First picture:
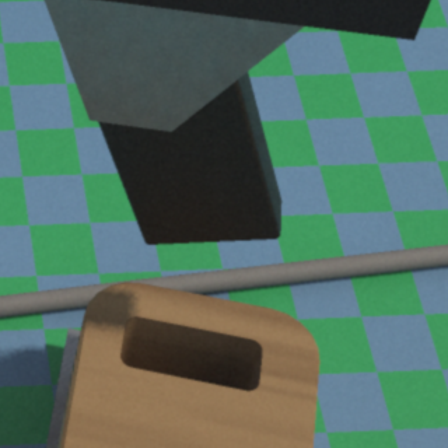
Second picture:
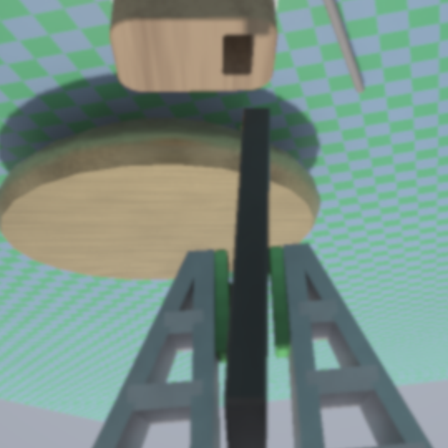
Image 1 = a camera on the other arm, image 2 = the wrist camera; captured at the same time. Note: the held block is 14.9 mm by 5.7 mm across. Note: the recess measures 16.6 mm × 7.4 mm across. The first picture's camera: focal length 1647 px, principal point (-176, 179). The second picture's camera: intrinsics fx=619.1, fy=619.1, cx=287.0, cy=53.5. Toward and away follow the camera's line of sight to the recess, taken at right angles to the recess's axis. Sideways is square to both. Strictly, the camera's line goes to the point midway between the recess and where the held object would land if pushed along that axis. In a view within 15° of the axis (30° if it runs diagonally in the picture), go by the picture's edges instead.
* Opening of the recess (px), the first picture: (191, 353)

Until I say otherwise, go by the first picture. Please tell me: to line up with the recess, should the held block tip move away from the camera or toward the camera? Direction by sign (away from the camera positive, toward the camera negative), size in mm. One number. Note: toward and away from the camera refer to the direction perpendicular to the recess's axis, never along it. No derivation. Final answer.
-3.1

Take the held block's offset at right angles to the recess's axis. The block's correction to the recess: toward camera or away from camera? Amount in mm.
Toward camera, 3.1 mm.
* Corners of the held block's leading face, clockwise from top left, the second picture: (246, 108), (267, 108), (267, 156), (247, 156)
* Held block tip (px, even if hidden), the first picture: (213, 223)
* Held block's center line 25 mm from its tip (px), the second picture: (253, 225)
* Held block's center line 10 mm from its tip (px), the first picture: (197, 173)
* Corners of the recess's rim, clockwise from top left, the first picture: (126, 314), (263, 341), (258, 393), (118, 365)

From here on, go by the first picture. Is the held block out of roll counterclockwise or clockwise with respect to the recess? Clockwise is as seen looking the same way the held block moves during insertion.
Counterclockwise

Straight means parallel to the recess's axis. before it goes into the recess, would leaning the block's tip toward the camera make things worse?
no

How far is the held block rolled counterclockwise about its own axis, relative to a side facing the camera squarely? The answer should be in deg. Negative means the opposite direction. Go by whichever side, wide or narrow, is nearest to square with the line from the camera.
-17
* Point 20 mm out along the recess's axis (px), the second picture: (240, 130)
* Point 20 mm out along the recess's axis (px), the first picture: (222, 259)
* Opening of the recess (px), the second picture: (237, 55)

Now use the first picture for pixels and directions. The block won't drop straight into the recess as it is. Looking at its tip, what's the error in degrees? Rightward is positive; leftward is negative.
+18°

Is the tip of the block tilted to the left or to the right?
The tip is tilted to the right.
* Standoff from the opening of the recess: 21.8 mm
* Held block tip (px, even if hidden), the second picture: (257, 133)
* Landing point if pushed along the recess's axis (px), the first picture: (181, 327)
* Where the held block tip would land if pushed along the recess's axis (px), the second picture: (252, 51)

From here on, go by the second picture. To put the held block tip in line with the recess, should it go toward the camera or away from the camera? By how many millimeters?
1.4 mm away
